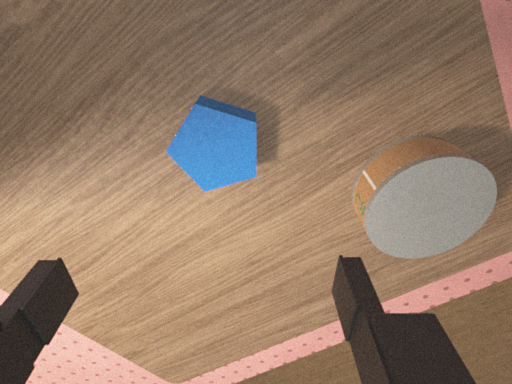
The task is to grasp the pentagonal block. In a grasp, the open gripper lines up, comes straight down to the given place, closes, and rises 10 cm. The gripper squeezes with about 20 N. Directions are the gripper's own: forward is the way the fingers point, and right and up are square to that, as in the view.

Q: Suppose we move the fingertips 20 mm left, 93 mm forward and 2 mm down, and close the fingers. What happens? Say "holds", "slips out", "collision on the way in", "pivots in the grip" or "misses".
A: misses

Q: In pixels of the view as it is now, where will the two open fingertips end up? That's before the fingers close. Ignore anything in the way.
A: (118, 159) and (264, 158)

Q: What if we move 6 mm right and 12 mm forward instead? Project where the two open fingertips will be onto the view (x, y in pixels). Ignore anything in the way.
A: (103, 251) and (342, 248)

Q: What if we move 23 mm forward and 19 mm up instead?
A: (86, 191) and (327, 189)

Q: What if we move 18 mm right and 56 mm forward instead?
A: (165, 188) and (343, 186)

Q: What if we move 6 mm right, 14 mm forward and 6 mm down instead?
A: (111, 257) and (340, 255)
